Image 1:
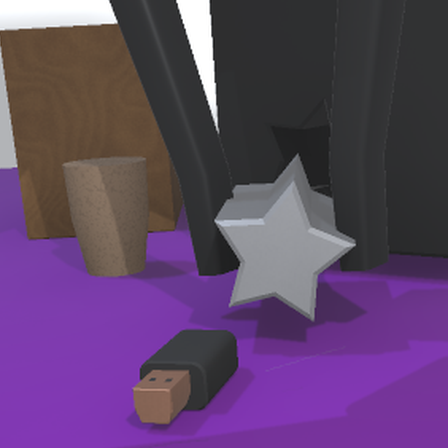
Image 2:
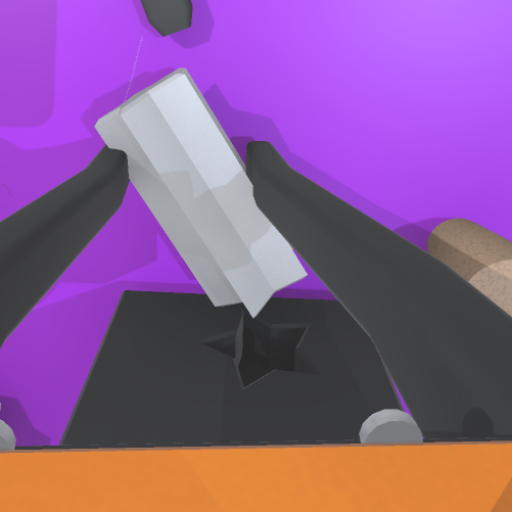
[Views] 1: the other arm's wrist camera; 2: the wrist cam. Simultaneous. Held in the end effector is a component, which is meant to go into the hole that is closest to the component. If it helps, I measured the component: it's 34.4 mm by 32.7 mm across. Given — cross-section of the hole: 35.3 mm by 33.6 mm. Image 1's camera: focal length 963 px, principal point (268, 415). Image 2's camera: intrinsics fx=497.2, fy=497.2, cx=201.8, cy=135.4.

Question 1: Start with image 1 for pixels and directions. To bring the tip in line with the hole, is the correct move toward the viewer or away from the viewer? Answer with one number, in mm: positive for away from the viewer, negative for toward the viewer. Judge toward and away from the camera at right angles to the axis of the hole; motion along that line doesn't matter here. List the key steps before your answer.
Image 1: tip at (288, 212), hole at (309, 161)
Image 2: tip at (263, 283), hole at (262, 344)
Let g be the gap along the axis, d the offset away from image 1's camera, and s the offset downward in image 1
s ≈ 13.3 mm
In image 1 it looks 9.7 mm out along the axis: 0.54 g + 0.84 d - 0.03 s = 9.7
In image 2 it looks 18.7 mm out along the axis: 0.8 g + 0.18 d + 0.57 s = 18.7
Solving: g = 13.1 mm, d = 3.6 mm
So: -3.6
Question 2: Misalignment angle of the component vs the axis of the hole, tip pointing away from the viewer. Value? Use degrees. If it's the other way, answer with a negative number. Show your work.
Tip at (288, 212)
50 mm back along its center line: (283, 239)
If it were straight, that would be at (188, 241)
The difference has a component of 75.7 px toward the viewer
At about 2.95 px/mm, that's 75.7 / 2.95 = 25.7 mm
Its tail end leans asin(25.7 / 50) = 31° that way, so its tip points away from the viewer
So: +31
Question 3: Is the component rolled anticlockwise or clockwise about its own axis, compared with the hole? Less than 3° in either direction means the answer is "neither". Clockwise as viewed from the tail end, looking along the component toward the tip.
anticlockwise
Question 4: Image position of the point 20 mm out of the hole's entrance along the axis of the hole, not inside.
(274, 169)
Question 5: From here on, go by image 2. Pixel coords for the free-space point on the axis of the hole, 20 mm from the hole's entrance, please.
(264, 287)
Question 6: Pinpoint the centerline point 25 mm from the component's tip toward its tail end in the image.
(225, 223)
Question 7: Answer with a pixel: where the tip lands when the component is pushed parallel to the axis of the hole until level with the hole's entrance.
(262, 317)
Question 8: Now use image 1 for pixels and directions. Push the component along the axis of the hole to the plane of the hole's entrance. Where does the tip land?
(309, 205)
